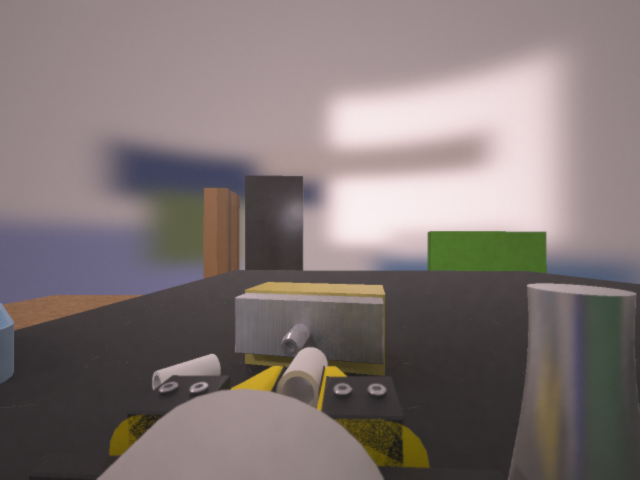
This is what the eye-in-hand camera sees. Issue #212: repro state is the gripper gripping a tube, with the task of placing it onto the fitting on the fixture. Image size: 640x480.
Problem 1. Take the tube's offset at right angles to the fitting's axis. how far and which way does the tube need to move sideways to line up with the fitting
14.6 mm left

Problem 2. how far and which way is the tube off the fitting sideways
14.6 mm right

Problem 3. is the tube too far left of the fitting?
no

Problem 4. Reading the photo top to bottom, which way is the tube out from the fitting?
Toward the bottom

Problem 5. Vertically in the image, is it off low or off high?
Low

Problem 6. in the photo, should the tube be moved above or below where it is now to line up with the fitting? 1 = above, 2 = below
1

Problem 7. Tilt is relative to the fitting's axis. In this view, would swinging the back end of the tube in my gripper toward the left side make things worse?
No

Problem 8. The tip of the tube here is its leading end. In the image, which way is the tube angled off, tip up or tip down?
Tip down

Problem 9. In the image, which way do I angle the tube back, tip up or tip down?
Tip up
